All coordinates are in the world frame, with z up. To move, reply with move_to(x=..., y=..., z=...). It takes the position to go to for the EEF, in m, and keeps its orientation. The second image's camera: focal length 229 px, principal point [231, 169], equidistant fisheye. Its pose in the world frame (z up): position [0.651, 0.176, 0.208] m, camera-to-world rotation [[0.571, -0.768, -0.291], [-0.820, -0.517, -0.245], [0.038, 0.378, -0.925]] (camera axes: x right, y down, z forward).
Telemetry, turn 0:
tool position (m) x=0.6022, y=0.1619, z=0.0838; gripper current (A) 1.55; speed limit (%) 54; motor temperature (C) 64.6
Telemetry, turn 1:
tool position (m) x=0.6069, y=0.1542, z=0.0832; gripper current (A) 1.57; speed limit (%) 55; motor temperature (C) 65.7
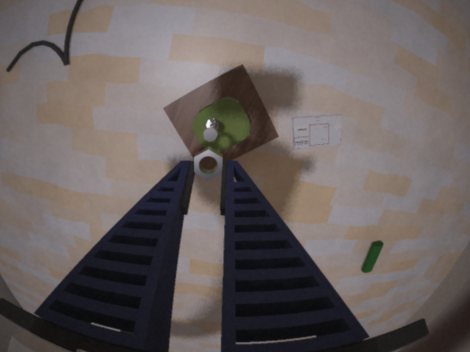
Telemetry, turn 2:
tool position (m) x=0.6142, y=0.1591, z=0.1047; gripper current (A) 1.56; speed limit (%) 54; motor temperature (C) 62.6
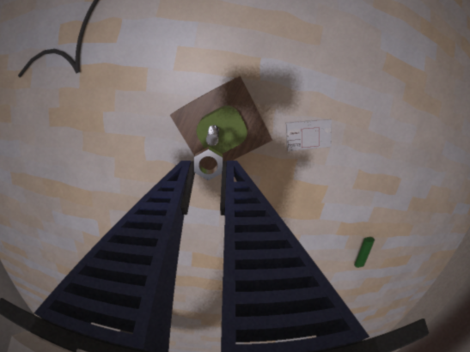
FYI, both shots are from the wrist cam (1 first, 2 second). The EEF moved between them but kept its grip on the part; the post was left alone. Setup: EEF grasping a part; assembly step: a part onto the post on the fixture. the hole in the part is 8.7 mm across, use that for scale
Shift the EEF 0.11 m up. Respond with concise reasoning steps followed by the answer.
Now at x=0.6142, y=0.1591, z=0.1047
Move by x=0.0000, y=0.0000, z=0.1100
x: 0.6142 + 0.0000 = 0.6142
y: 0.1591 + 0.0000 = 0.1591
z: 0.1047 + 0.1100 = 0.2147
Answer: move_to(x=0.6142, y=0.1591, z=0.2147)
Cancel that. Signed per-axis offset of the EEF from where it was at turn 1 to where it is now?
x=0.0073, y=0.0049, z=0.0215
